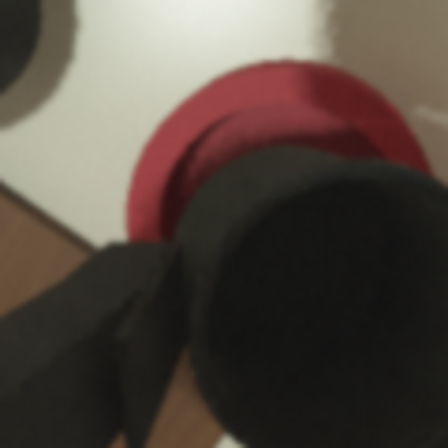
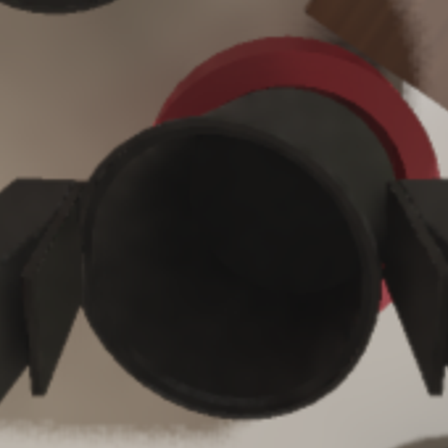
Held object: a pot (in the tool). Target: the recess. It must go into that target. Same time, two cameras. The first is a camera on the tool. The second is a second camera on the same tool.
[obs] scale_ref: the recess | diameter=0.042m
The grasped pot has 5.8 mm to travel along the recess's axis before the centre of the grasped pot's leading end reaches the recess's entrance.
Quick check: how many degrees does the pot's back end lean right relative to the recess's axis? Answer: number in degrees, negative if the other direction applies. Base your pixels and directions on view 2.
-18
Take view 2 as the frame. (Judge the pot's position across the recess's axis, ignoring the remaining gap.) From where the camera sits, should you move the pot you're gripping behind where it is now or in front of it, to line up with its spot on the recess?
Behind
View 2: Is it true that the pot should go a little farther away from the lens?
Yes
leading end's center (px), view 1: (283, 257)
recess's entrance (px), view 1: (282, 227)
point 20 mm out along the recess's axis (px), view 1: (275, 262)
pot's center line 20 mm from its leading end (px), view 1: (320, 293)
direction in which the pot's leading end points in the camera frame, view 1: [-0.32, -0.11, 0.94]
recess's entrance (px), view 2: (289, 204)
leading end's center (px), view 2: (288, 195)
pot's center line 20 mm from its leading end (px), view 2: (251, 237)
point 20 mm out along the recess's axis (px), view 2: (295, 245)
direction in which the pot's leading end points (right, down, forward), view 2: [0.32, -0.16, 0.93]
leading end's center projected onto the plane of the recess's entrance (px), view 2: (286, 185)
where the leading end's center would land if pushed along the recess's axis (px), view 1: (285, 247)
